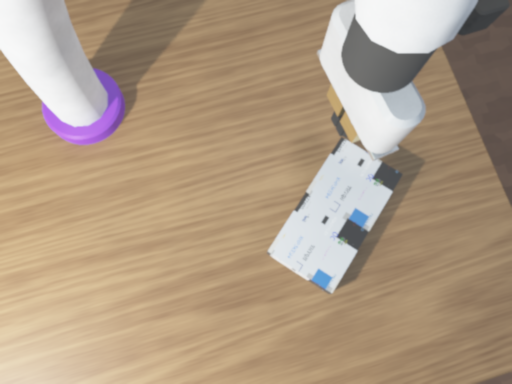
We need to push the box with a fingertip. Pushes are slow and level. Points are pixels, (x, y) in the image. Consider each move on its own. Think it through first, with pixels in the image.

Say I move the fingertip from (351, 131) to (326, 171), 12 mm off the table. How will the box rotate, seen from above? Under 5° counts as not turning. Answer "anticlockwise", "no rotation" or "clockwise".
Center of mass: (334, 213)
Looking along the push, its line passes 33 mm right of the center of mass.
Pushing on the right turns it counterclockwise.
Answer: anticlockwise

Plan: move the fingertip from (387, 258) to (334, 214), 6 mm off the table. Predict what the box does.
Center of mass: (334, 213)
The line of the push goes through the center of mass.
That leaves almost no lever to turn it.
Answer: It slides along with almost no turn.

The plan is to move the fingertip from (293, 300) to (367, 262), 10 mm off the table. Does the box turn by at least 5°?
Center of mass: (334, 213)
Looking along the push, its line passes 63 mm right of the center of mass.
Pushing on the right turns it counterclockwise.
Answer: Yes

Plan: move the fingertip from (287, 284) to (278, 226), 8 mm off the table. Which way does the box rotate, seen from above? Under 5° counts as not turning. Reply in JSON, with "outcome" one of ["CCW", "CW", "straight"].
Center of mass: (334, 213)
Looking along the push, its line passes 64 mm left of the center of mass.
Pushing on the left turns it clockwise.
Answer: {"outcome": "CW"}

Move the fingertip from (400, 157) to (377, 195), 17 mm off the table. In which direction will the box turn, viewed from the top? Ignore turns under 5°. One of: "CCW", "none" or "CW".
Center of mass: (334, 213)
Looking along the push, its line passes 28 mm left of the center of mass.
Pushing on the left turns it clockwise.
Answer: CW

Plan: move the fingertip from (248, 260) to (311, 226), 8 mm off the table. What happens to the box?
Center of mass: (334, 213)
The line of the push goes through the center of mass.
That leaves almost no lever to turn it.
Answer: It slides along with almost no turn.
